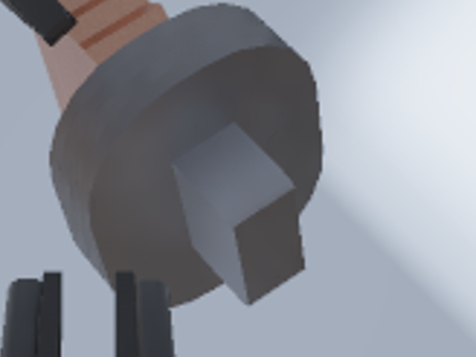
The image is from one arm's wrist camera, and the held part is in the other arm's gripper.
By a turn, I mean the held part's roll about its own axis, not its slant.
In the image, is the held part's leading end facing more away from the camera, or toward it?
toward
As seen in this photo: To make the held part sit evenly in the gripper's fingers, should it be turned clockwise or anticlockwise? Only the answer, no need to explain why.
anticlockwise
